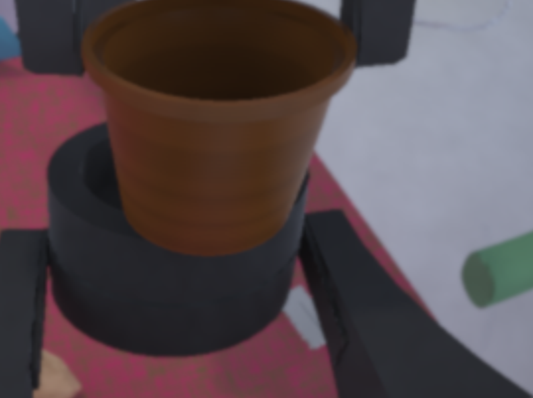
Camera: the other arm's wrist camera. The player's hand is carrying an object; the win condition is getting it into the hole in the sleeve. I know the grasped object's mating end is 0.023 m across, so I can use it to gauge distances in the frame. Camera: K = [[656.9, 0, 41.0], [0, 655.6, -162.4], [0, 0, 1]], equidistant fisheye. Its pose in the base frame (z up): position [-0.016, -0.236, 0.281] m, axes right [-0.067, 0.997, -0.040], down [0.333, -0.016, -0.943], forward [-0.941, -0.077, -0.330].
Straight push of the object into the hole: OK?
Not yet. Swing the object's rear end 5° away from the camera, pivoting on its leading end. Move the object 4 mm left and 13 mm away from the camera. Then slide it straight in.
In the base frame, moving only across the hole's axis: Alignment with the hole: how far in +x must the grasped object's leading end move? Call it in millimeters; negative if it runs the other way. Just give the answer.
-13
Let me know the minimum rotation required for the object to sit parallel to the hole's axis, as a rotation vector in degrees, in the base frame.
[0, -6, 0]
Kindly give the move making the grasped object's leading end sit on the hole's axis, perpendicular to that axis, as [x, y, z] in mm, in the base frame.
[-12.7, -2.3, -4.1]
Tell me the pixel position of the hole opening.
(178, 166)
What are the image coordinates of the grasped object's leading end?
(206, 200)
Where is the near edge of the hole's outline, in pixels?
(172, 220)
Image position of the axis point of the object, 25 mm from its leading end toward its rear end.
(219, 39)
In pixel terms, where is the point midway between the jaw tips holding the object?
(217, 69)
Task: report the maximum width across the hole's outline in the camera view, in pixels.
195 px
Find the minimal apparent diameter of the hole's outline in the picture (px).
96 px
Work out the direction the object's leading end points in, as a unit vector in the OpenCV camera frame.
[0.04, 0.99, 0.12]
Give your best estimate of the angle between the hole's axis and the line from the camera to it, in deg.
60°
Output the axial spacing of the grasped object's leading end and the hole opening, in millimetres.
2 mm
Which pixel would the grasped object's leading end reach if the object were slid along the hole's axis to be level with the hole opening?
(205, 211)
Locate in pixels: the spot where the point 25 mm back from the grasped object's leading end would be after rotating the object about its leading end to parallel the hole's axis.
(216, 32)
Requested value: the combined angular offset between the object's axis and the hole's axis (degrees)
6°
